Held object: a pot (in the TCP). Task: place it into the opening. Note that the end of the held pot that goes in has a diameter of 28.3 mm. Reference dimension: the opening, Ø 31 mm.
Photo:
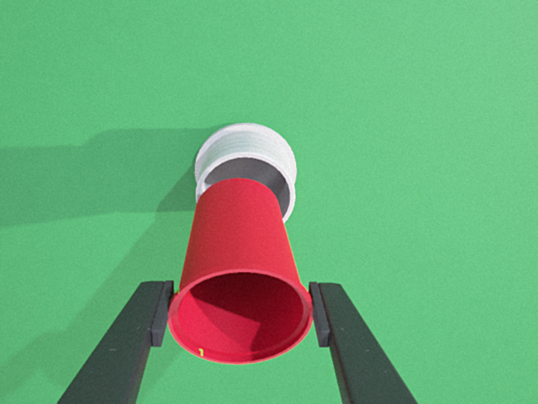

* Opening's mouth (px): (245, 198)
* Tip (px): (237, 212)
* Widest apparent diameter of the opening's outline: 90 px
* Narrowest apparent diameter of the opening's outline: 78 px
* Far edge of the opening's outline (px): (244, 236)
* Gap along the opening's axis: 4.6 mm
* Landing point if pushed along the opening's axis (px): (237, 205)
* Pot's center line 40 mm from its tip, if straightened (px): (235, 286)
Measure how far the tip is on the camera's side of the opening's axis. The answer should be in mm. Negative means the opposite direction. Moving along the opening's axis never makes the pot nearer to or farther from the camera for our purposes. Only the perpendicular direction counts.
-2.9
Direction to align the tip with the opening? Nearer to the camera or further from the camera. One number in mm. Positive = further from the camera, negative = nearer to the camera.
-2.9
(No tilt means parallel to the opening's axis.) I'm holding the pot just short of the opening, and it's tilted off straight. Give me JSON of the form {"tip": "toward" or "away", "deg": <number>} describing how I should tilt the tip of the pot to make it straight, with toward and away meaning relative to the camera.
{"tip": "away", "deg": 8}
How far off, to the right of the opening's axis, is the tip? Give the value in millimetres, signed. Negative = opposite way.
-2.6
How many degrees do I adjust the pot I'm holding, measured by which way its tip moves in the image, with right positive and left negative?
2°
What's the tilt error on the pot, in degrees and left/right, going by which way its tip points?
2° left
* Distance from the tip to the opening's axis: 3.9 mm
